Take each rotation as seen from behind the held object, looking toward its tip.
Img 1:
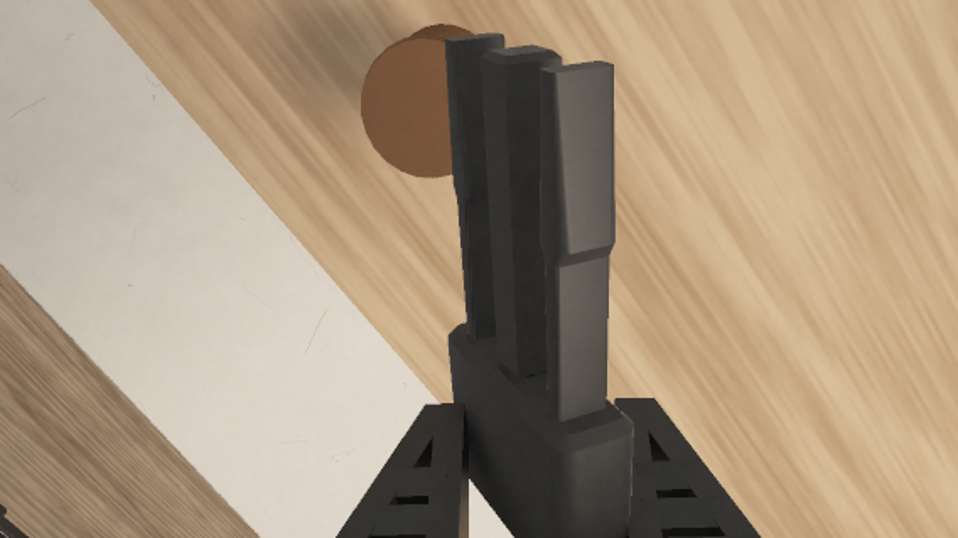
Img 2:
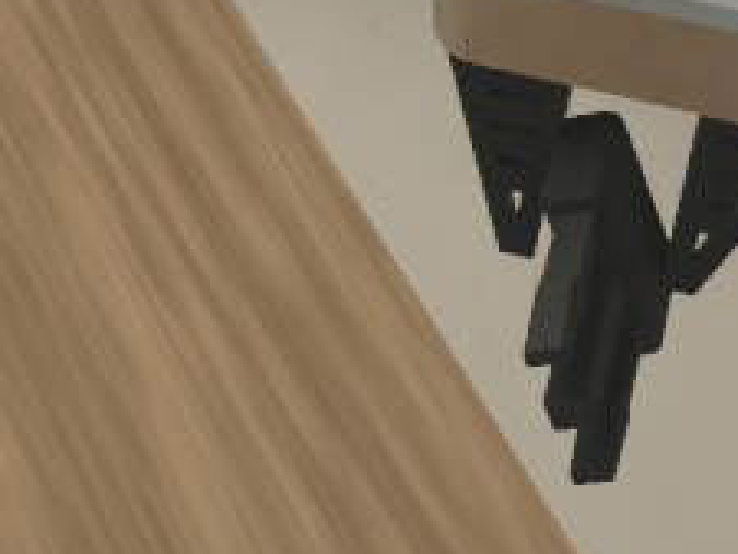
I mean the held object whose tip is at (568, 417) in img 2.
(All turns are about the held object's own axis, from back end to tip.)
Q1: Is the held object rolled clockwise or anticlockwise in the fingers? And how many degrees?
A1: Clockwise, 26.9°
